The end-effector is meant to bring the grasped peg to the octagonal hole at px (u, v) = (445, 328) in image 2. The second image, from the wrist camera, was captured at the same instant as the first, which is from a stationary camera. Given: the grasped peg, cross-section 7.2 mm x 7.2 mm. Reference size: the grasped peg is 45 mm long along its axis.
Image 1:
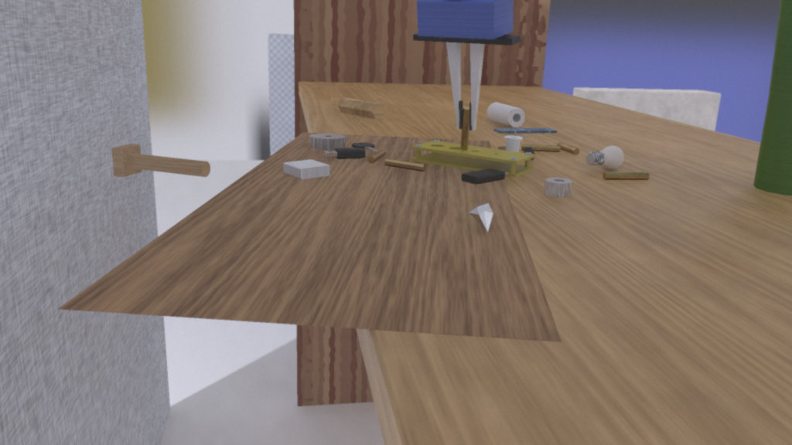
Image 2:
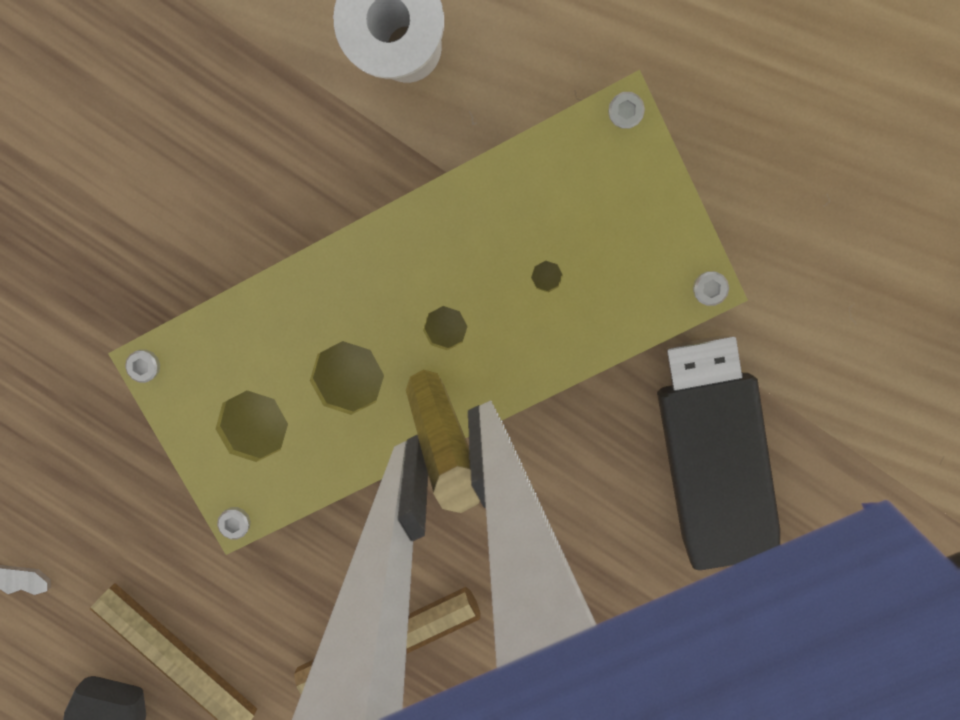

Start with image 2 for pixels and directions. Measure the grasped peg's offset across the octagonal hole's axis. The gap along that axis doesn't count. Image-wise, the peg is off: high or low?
Low

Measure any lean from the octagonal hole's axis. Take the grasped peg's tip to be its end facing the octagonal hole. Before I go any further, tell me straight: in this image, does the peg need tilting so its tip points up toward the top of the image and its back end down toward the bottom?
No

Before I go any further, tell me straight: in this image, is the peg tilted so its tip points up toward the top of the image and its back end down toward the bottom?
Yes

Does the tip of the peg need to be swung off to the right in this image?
Yes.

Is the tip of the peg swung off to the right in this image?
No.

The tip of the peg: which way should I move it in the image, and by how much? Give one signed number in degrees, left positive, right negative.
-12°

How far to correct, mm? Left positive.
-4 mm

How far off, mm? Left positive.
4 mm

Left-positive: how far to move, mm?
-4 mm
